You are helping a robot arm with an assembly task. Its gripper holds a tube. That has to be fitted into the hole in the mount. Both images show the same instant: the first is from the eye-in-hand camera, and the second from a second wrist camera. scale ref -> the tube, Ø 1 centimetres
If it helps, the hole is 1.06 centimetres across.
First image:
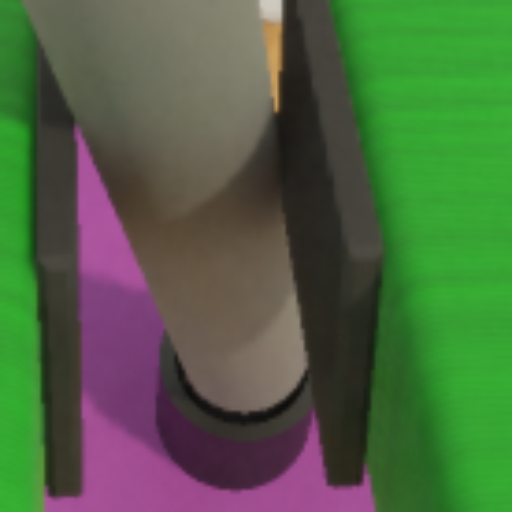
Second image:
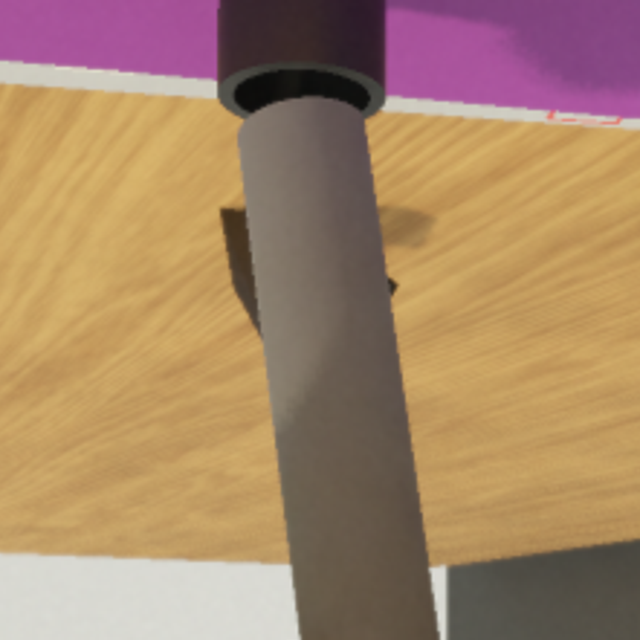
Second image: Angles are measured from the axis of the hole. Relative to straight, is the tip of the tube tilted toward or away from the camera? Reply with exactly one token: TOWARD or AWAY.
AWAY

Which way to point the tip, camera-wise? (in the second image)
Toward the camera.

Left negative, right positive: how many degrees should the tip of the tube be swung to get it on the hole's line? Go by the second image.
7°
